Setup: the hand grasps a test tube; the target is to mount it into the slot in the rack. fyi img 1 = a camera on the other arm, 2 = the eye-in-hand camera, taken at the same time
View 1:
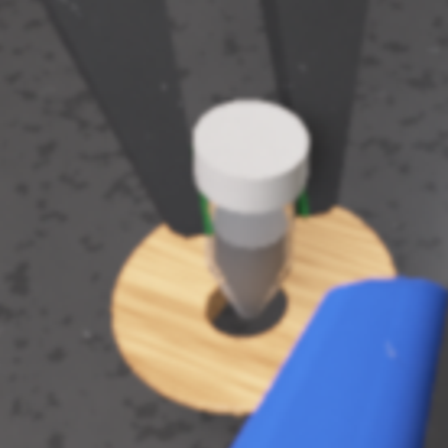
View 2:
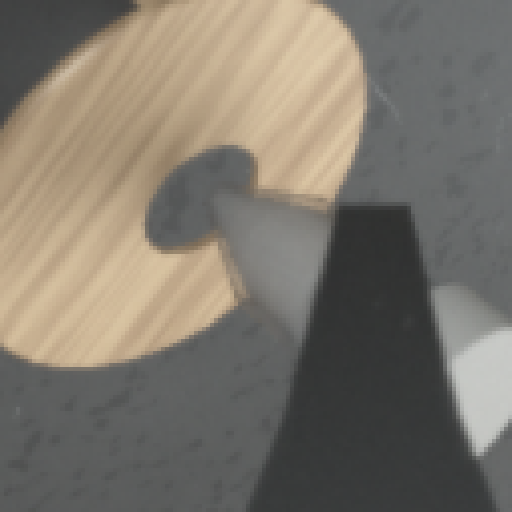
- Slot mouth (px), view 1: (246, 305)
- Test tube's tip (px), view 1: (249, 310)
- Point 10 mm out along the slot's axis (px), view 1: (239, 275)
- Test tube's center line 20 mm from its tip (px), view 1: (250, 244)
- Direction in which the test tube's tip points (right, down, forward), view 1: [-0.15, 0.62, 0.77]
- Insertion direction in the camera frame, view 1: [-0.01, 0.59, 0.81]
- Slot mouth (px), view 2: (203, 201)
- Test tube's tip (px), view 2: (217, 197)
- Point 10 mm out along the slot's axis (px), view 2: (247, 247)
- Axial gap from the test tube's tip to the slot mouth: 0.5 mm
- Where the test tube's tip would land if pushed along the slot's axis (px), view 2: (215, 194)
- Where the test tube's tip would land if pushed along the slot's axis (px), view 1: (249, 312)
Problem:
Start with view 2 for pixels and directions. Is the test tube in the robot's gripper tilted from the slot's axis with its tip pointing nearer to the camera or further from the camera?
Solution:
Further
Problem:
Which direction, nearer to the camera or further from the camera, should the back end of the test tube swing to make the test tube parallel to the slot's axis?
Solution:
Further
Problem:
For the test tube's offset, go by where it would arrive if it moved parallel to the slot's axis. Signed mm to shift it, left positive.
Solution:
1.8 mm
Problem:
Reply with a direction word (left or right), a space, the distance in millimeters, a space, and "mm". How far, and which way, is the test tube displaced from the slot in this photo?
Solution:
right 1.8 mm
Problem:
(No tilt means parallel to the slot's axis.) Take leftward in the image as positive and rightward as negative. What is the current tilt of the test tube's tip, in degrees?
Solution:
4.6°
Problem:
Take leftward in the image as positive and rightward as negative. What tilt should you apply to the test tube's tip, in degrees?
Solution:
-4.6°
